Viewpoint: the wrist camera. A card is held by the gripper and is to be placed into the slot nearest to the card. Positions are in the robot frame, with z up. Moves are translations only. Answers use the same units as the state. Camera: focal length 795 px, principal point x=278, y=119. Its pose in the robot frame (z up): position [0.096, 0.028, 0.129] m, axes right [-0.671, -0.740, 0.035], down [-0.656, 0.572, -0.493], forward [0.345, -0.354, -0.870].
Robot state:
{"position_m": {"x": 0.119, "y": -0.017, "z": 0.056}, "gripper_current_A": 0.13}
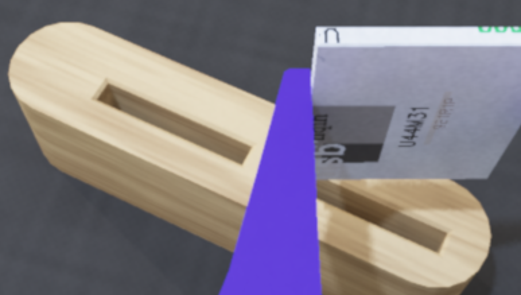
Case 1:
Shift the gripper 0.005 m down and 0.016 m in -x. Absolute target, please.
{"x": 0.103, "y": -0.017, "z": 0.051}

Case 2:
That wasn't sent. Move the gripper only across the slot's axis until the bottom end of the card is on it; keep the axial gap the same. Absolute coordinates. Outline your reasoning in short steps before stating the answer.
Now at {"x": 0.119, "y": -0.017, "z": 0.056}
Move by {"x": 0.002, "y": 0.001, "z": 0.000}
x: 0.119 + 0.002 = 0.121
y: -0.017 + 0.001 = -0.016
z: 0.056 + 0.000 = 0.056
Answer: {"x": 0.121, "y": -0.016, "z": 0.056}

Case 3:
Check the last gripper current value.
0.13 A
